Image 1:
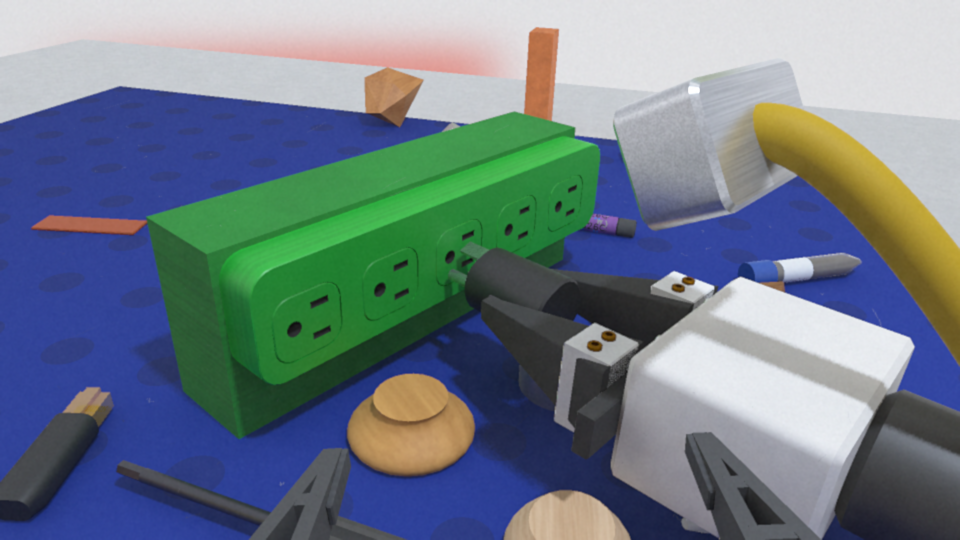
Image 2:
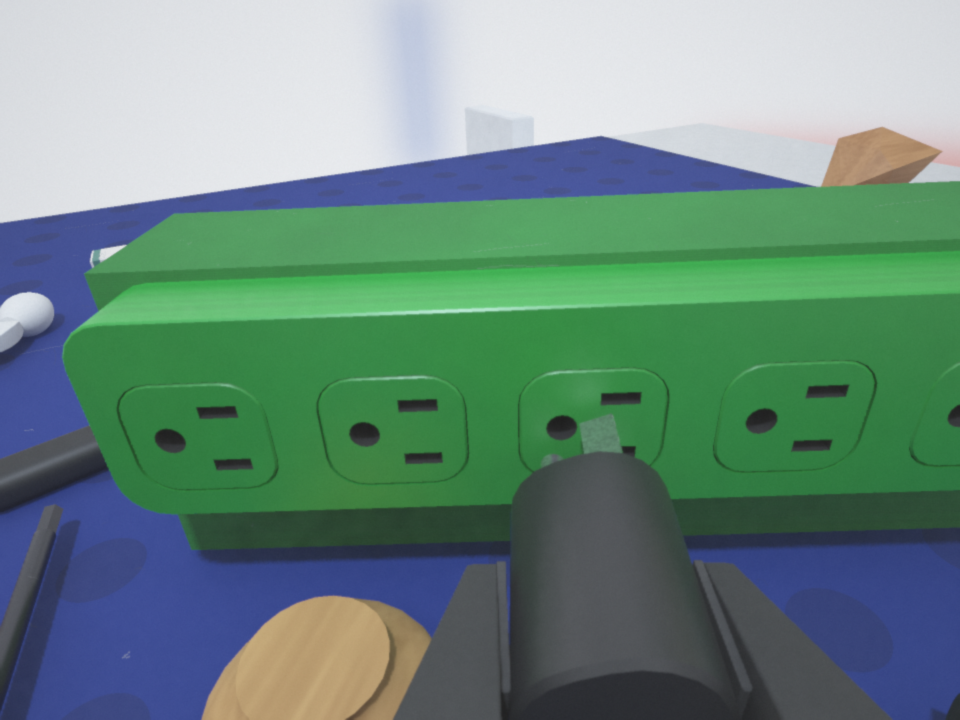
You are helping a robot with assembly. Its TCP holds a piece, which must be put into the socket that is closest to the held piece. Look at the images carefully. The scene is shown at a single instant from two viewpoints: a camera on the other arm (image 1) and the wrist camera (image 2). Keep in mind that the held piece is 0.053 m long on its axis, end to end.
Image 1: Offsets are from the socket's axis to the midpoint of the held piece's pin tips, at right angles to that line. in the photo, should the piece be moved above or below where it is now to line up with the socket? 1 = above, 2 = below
1
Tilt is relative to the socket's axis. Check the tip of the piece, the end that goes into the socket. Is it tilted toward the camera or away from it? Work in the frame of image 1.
Away from it
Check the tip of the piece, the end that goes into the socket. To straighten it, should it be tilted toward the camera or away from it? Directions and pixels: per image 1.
Toward the camera
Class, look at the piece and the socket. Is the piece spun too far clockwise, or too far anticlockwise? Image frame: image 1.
anticlockwise
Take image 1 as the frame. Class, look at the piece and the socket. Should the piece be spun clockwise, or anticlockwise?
clockwise
